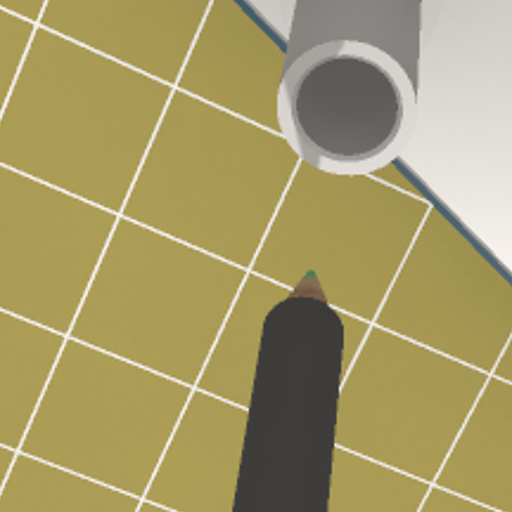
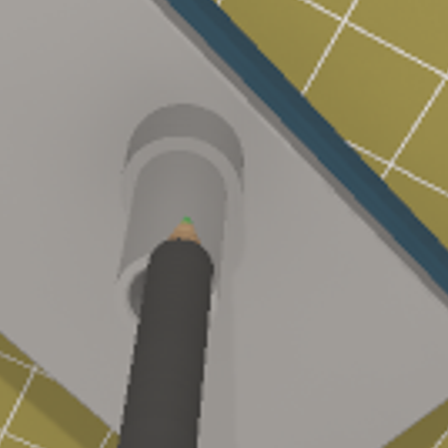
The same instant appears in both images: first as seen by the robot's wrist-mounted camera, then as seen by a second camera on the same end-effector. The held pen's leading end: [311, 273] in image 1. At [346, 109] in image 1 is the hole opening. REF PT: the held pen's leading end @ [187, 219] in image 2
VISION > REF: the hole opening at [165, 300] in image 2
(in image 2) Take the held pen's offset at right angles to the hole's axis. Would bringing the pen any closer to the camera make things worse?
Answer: Yes

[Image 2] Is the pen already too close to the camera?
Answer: Yes

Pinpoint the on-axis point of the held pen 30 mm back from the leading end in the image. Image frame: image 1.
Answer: [290, 435]

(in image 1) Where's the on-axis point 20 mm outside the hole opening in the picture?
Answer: [336, 198]

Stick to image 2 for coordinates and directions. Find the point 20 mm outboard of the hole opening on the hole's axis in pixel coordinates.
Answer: [154, 385]

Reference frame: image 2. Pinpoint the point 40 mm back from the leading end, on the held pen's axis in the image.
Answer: [163, 403]

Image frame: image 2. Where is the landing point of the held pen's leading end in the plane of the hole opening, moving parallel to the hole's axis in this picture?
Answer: [189, 198]

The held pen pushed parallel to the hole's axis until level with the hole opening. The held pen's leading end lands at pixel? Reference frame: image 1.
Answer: [314, 247]
